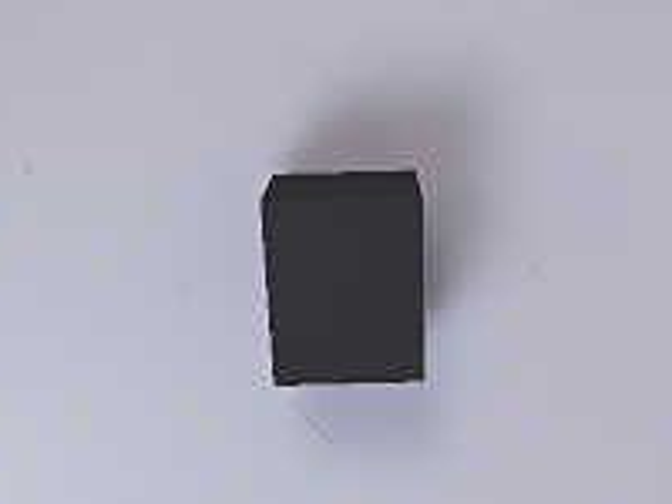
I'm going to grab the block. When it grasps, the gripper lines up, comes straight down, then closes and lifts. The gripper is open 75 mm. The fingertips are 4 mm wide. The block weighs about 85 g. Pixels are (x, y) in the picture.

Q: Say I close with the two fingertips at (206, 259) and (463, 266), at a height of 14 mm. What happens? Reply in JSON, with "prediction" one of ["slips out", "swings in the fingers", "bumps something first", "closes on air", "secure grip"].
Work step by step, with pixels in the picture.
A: Way in: clear.
The fingers overlap it by 31 mm from their tips.
Width at the pads: 41 mm
Once gripped, the pads press on it head-on.
Weight: about 85 g
Center of mass: (346, 274), 2 mm horizontally from the middle of where it's gripped
The pads can hold that.
Answer: {"prediction": "secure grip"}
